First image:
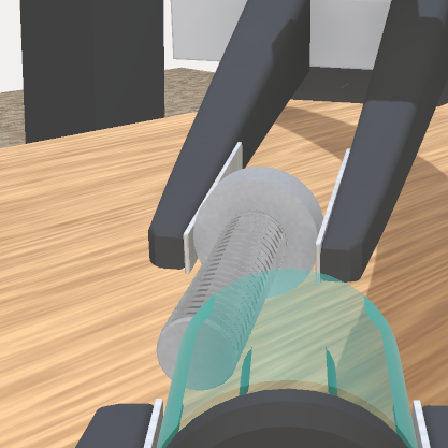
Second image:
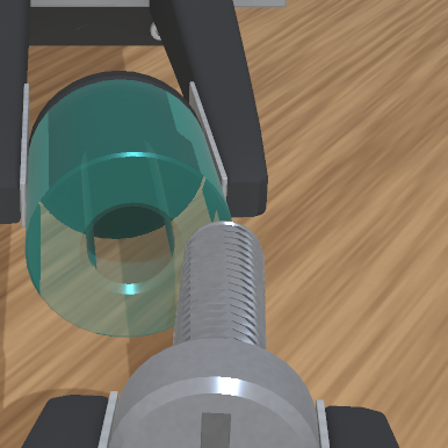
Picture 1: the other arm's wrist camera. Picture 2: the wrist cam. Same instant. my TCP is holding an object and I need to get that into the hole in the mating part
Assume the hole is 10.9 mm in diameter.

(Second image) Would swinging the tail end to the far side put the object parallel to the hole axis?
Yes
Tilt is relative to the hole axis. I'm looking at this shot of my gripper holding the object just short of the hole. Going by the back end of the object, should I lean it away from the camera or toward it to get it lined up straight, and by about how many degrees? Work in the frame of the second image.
Away from the camera, 4°
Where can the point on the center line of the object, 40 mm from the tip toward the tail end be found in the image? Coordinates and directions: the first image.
(261, 228)
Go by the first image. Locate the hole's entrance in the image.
(288, 370)
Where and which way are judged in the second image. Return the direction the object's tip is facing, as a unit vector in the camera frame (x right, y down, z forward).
[0.00, -0.36, 0.93]
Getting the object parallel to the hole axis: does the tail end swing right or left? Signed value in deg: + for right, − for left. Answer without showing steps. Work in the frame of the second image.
9
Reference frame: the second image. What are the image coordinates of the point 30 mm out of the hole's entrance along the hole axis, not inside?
(152, 392)
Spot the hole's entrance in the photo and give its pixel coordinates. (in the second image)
(131, 249)
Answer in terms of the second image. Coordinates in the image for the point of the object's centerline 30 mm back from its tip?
(217, 394)
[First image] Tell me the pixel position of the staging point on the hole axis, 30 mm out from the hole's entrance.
(290, 269)
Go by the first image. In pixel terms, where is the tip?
(195, 355)
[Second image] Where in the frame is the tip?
(223, 255)
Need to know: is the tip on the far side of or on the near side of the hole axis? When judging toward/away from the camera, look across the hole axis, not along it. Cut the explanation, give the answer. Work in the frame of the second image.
Far side
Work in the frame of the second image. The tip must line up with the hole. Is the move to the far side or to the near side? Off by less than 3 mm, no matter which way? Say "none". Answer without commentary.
none
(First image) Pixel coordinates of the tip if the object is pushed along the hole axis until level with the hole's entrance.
(192, 367)
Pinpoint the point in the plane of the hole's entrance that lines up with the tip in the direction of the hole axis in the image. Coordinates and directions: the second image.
(220, 244)
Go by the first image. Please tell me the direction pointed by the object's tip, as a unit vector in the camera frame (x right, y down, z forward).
[-0.14, 0.31, -0.94]
